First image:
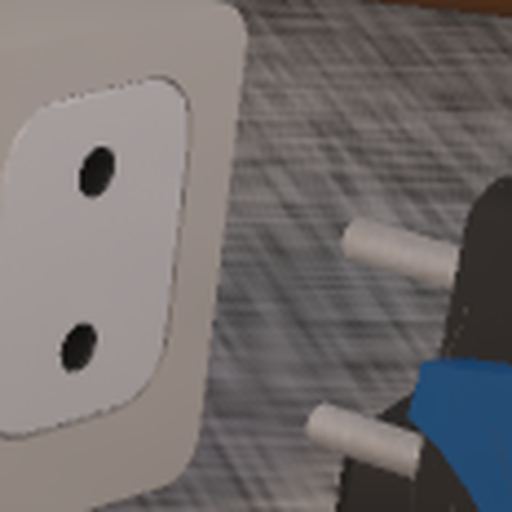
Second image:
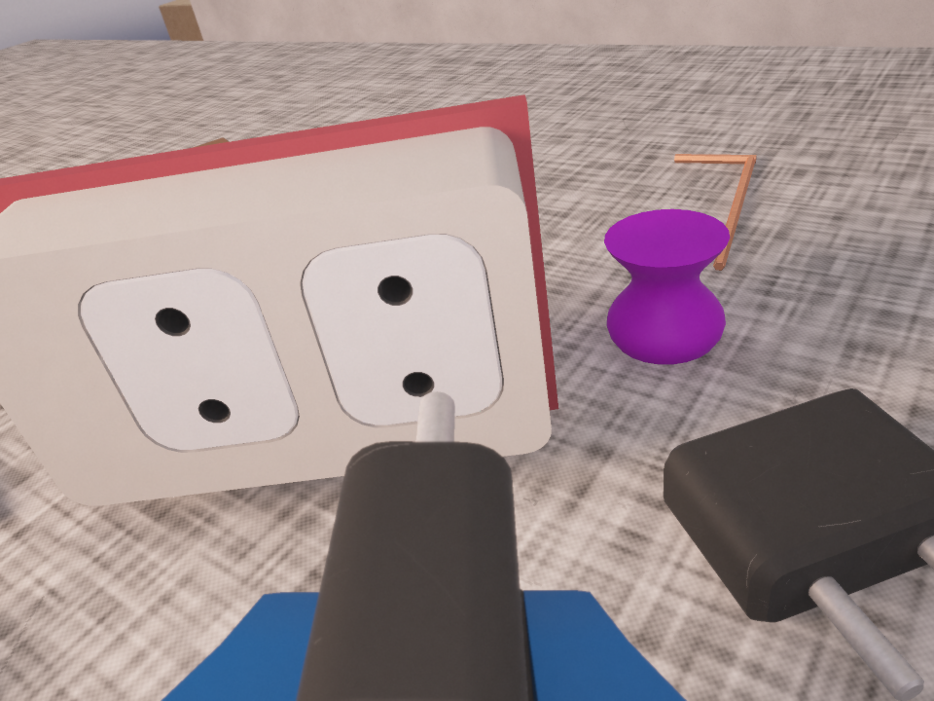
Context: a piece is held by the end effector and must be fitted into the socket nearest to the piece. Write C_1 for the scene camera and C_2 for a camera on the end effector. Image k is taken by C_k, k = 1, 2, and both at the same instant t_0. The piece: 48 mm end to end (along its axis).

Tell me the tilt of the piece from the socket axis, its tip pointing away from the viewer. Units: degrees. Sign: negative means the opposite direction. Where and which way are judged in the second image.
3

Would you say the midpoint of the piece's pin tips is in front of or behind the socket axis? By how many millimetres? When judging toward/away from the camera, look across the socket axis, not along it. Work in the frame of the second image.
in front, 1.5 mm

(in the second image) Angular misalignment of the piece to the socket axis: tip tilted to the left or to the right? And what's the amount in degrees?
right, 1°

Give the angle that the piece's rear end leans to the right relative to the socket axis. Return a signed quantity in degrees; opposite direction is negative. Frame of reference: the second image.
-1

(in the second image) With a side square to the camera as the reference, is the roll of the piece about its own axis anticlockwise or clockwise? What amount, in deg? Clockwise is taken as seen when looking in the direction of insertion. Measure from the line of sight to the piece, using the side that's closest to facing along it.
anticlockwise, 3°

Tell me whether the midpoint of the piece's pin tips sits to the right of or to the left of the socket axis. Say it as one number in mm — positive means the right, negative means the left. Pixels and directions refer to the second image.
5.5

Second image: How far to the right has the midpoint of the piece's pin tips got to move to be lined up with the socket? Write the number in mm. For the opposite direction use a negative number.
-5.5

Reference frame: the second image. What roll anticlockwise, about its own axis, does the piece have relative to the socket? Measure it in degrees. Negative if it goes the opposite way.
-9

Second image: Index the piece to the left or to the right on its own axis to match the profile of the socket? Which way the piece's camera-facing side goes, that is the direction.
left
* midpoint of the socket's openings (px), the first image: [87, 260]
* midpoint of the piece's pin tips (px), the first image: [335, 331]
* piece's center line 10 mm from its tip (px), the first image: [409, 355]
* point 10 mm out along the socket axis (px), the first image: [157, 288]
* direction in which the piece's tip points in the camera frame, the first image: [-0.68, -0.37, 0.64]
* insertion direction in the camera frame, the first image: [-0.68, -0.41, 0.60]
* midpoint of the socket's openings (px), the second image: [407, 339]
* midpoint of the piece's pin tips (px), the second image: [438, 461]
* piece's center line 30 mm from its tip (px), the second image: [426, 670]
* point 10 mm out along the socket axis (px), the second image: [404, 377]
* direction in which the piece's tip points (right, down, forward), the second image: [0.00, -0.54, 0.84]
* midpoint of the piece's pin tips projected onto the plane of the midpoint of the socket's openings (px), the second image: [441, 334]
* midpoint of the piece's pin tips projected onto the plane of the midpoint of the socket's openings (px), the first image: [124, 249]

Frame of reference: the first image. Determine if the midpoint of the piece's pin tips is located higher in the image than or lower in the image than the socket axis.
higher

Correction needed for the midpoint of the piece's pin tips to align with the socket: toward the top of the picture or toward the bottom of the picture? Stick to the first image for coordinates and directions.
down
